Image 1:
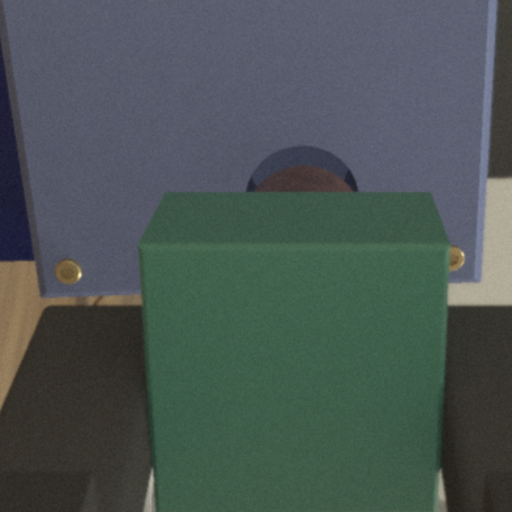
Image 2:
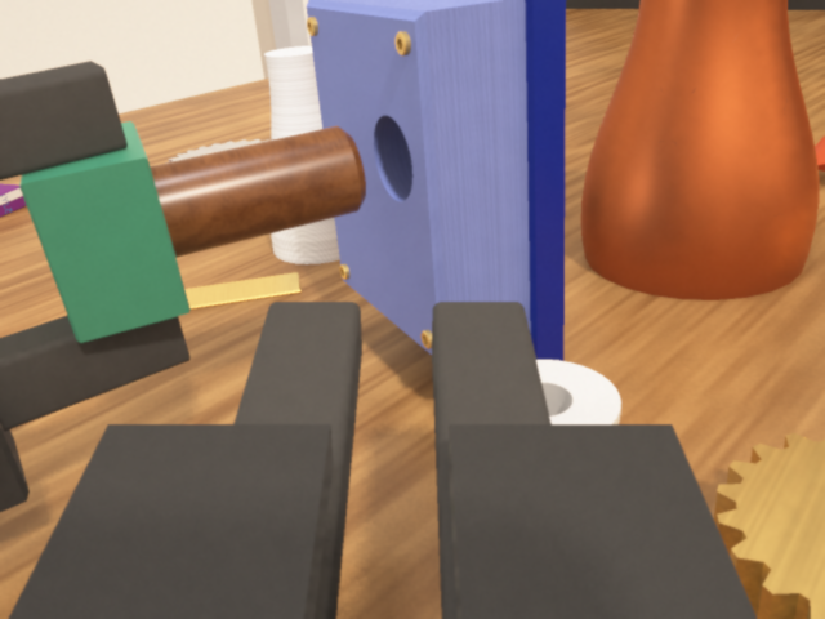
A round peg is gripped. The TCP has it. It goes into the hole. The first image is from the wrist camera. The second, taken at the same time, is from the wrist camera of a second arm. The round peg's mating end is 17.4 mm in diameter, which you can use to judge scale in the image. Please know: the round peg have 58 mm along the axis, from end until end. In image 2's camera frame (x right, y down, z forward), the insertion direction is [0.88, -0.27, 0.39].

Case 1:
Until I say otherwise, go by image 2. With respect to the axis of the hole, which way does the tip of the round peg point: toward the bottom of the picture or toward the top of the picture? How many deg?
1° up

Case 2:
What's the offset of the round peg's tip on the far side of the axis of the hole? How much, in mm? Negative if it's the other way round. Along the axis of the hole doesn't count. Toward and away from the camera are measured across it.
0

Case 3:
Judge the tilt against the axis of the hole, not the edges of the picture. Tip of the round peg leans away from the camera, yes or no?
No

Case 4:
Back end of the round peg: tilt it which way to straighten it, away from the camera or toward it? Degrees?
Toward the camera, 6°

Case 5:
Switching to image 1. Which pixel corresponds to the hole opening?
(302, 200)

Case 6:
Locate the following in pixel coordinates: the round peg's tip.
(303, 220)

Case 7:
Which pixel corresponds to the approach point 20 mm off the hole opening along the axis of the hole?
(306, 252)

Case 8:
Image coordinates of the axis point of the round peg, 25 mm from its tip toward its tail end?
(301, 276)

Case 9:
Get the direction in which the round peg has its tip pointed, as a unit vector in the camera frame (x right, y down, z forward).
[0.00, -0.36, 0.93]

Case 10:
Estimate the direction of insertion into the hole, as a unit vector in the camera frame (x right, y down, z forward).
[-0.04, -0.45, 0.89]

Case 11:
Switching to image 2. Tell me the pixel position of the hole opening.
(392, 159)

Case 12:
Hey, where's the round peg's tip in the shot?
(353, 167)

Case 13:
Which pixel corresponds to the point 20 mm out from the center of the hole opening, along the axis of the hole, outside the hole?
(301, 179)

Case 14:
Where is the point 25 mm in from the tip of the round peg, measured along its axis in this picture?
(231, 196)

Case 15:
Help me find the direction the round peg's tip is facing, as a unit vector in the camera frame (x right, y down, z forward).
[0.92, -0.27, 0.28]

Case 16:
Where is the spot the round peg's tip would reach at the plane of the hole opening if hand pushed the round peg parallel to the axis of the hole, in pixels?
(392, 159)

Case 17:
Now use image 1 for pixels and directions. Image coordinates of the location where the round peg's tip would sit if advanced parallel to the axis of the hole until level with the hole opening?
(302, 199)
